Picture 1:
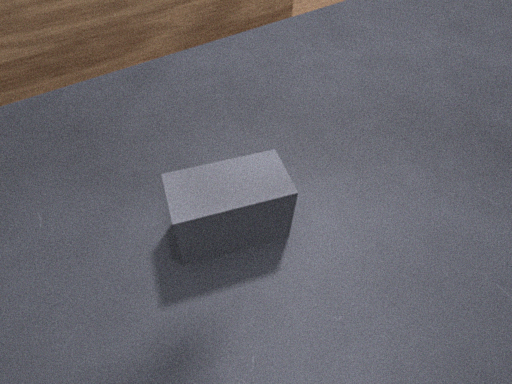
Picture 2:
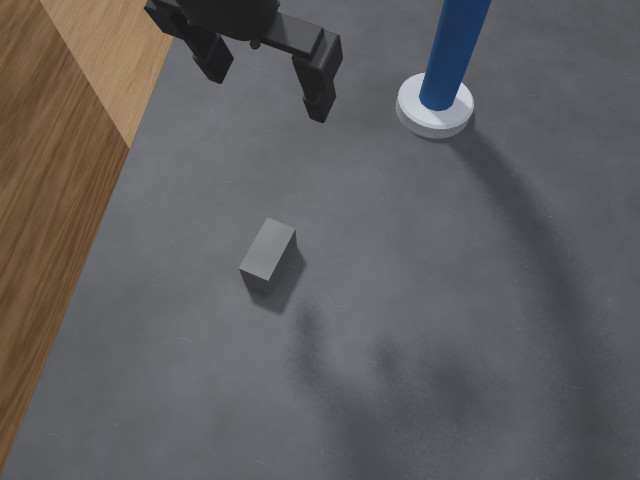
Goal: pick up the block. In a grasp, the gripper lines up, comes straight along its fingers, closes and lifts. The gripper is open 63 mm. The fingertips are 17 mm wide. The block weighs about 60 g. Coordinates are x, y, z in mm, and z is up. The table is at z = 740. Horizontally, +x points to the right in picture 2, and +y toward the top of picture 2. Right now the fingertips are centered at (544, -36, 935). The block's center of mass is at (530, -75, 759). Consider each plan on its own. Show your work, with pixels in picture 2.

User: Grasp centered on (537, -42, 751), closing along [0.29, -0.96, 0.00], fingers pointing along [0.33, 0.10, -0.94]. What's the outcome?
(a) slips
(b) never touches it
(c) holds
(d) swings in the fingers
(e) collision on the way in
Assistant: Open fingertips: (272, 204) and (287, 257)
Their height above the table: 11 mm
Way in: a finger hits the block at (265, 252).
Answer: e

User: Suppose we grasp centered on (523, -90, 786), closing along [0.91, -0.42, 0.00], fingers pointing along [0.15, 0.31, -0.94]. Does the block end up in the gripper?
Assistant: Open fingertips: (228, 245) and (290, 273)
Their height above the table: 46 mm
Way in: clear.
Between the pads: nothing. They close 5 mm short of it.
Answer: No
